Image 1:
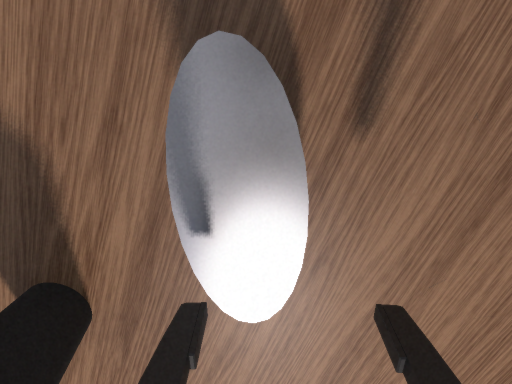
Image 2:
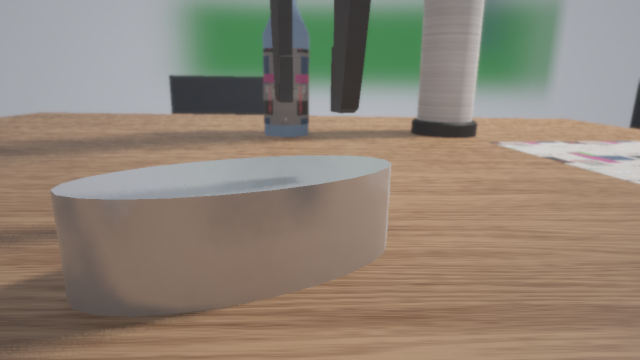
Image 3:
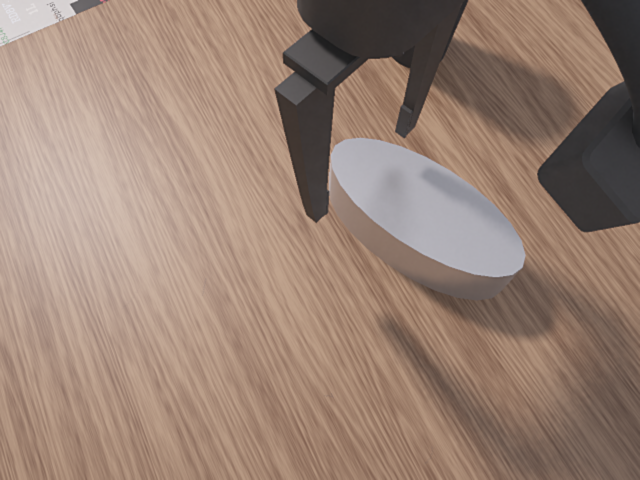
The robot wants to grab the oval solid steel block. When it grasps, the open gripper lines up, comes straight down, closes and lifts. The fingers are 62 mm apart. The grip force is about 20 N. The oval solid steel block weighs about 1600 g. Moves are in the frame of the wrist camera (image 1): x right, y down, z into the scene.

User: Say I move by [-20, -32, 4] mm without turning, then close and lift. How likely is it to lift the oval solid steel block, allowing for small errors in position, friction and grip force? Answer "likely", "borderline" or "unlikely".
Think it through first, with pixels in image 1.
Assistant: Open fingertips: [156, 222] and [317, 222]
Their height above the table: 45 mm
Way in: clear.
Between the pads: nothing. They close 7 mm short of it.
Answer: unlikely

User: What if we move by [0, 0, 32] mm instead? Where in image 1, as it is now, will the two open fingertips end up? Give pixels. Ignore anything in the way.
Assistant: [217, 283] and [348, 284]

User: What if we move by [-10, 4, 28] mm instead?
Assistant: [195, 294] and [329, 296]

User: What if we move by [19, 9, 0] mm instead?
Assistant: [257, 333] and [424, 335]
